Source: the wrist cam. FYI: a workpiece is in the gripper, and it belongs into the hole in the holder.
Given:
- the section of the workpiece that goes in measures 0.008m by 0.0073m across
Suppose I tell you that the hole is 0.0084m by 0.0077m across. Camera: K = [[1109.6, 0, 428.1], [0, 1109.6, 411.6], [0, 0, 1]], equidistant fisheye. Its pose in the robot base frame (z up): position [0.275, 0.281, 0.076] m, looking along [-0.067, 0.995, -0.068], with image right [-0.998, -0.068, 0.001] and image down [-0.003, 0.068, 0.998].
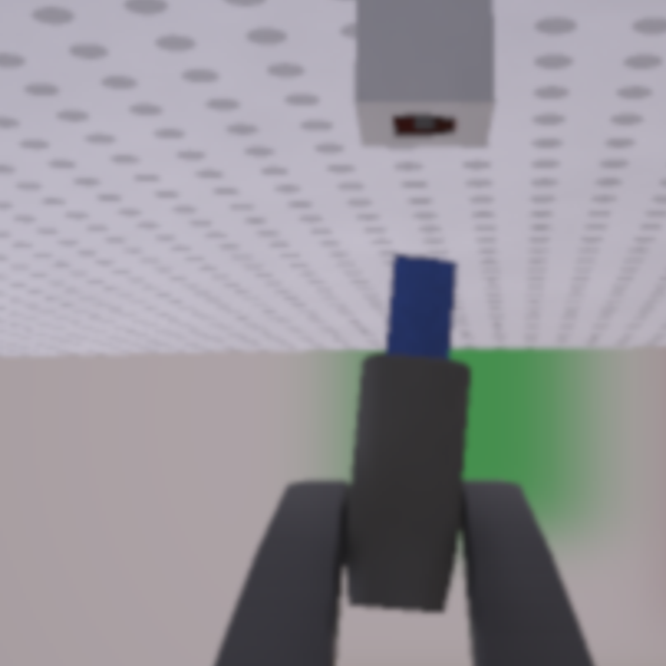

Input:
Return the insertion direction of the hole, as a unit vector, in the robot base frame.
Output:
[0.00, 0.00, -1.00]
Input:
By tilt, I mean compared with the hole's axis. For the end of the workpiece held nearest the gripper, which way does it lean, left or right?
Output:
left
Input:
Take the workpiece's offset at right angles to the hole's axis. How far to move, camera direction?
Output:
3 mm away from the camera.
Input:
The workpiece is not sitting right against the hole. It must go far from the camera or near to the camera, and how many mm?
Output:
Far from the camera, by 3 mm.
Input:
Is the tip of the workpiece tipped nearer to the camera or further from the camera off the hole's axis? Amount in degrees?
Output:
Further, 4 degrees
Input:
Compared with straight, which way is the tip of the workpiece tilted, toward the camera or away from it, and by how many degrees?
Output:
Away from the camera, 4°
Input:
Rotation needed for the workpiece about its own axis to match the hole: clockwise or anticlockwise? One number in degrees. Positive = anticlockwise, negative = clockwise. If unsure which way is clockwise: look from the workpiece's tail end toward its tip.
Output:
1
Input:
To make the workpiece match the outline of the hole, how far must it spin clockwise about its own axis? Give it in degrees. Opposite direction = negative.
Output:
-1
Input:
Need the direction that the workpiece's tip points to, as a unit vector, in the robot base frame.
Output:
[-0.09, 0.07, -0.99]
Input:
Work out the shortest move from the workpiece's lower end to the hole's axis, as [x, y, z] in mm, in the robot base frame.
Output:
[-0.1, 2.6, 0.0]
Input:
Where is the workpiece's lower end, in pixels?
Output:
(425, 265)
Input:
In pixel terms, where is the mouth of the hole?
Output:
(424, 125)
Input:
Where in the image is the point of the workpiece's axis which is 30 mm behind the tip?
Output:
(403, 523)
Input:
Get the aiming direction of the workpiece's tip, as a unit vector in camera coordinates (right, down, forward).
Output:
[0.08, -0.99, 0.14]
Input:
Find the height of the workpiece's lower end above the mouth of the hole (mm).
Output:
18 mm
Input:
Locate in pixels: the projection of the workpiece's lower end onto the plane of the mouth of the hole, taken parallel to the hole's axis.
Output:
(425, 118)
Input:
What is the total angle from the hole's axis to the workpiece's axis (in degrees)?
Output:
7 degrees
